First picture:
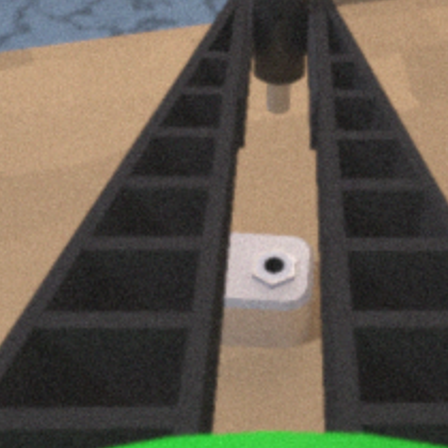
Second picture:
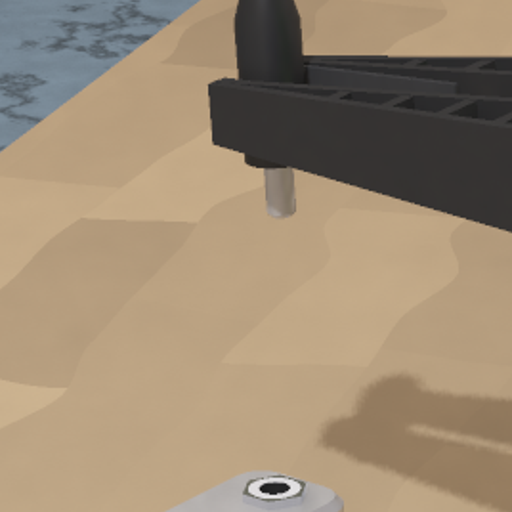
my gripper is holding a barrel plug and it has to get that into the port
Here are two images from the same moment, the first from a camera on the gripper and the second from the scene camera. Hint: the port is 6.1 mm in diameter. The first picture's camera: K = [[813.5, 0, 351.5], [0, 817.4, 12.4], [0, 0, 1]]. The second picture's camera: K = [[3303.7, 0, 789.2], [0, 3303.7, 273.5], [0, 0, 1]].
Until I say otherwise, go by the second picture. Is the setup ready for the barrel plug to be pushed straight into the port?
Not yet. Swing the barrel plug's top 3 degrees right and 2 degrees toward the camera, pivoting on its bottom. Move the barrel plug 2.5 mm left and 2.0 mm away from the camera. Then guide it straight in.
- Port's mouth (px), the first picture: (274, 265)
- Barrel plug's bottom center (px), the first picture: (278, 110)
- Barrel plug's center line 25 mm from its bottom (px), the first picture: (280, 17)
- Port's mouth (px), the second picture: (274, 488)
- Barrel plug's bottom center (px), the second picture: (282, 215)
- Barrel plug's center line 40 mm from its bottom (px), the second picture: (266, 8)
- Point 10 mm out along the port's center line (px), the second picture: (273, 440)
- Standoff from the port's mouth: 56.8 mm
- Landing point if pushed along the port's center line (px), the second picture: (287, 492)
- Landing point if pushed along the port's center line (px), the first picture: (273, 274)
